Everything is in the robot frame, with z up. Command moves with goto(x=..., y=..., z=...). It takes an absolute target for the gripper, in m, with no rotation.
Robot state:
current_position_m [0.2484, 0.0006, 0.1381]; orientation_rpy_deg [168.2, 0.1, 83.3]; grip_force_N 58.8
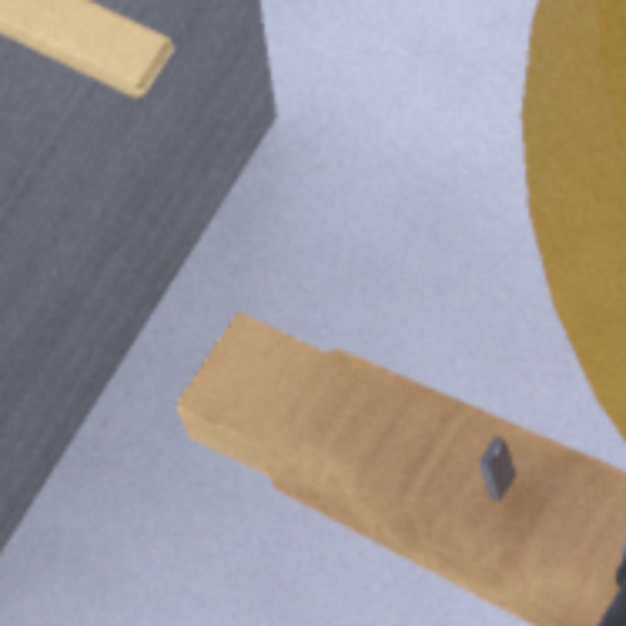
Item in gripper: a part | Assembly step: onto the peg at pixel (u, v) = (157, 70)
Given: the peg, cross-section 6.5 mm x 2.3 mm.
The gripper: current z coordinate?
0.1381
